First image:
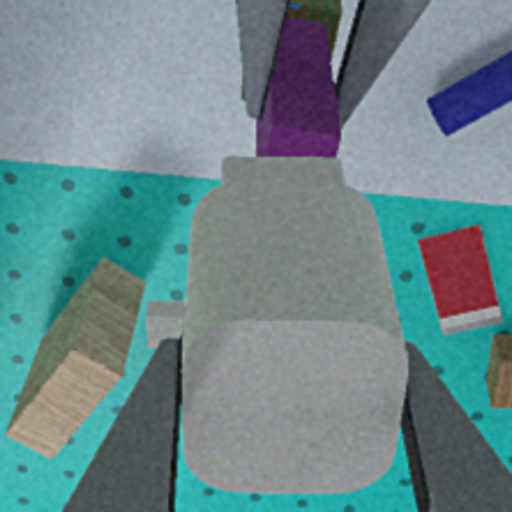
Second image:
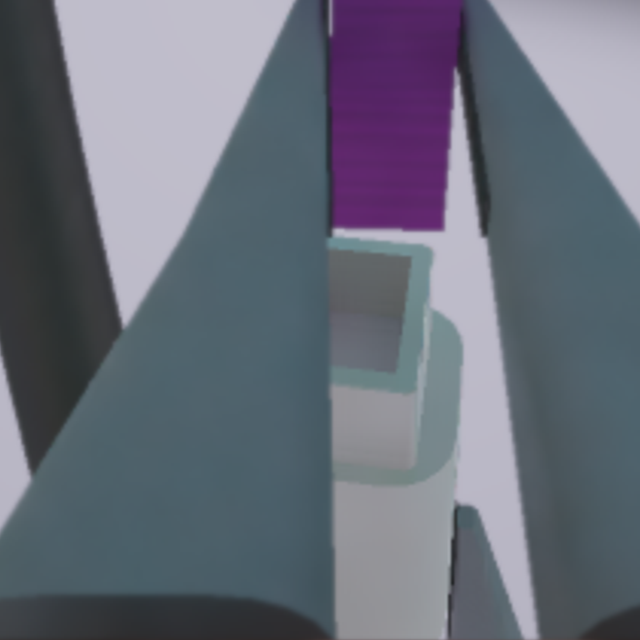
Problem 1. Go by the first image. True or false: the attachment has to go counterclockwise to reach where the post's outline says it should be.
False.
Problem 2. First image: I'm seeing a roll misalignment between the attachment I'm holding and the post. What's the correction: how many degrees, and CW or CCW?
7° CW
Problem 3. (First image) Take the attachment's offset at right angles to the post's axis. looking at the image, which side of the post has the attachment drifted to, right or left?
left
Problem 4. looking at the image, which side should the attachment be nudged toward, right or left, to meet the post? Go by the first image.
right
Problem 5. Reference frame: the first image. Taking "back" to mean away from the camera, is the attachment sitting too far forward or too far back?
too far forward
